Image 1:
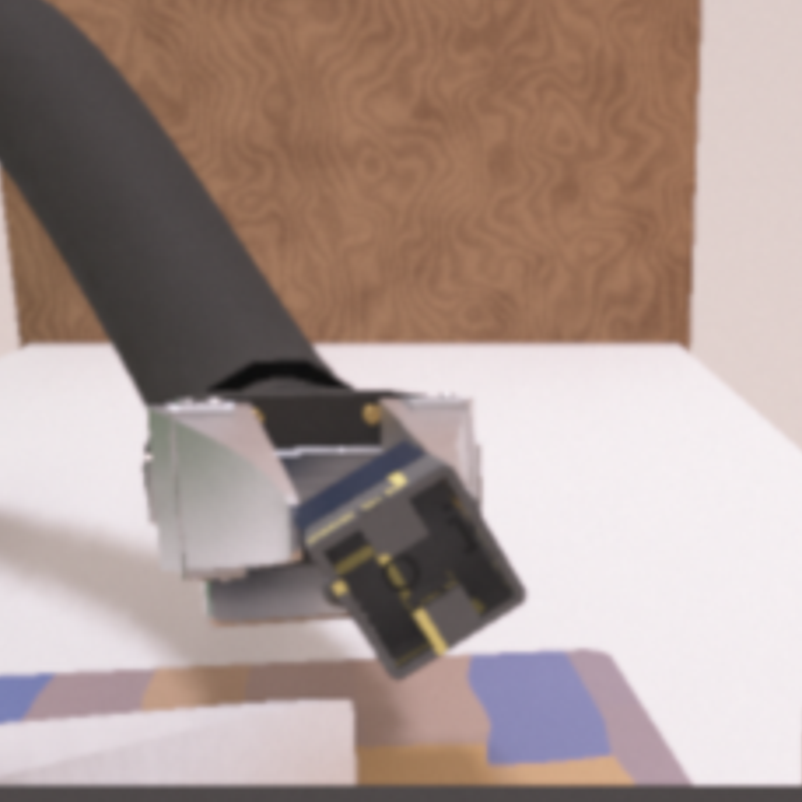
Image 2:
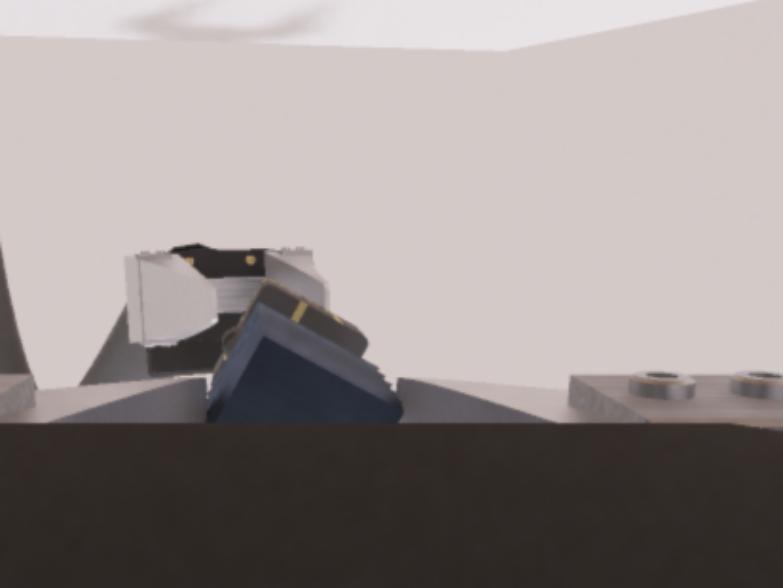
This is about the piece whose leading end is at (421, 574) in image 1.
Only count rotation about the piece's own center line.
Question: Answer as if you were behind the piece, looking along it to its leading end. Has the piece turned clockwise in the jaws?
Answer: Yes
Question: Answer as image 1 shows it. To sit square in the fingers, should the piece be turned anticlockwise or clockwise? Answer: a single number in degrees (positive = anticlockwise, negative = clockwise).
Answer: -29
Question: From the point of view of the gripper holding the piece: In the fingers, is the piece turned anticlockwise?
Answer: No
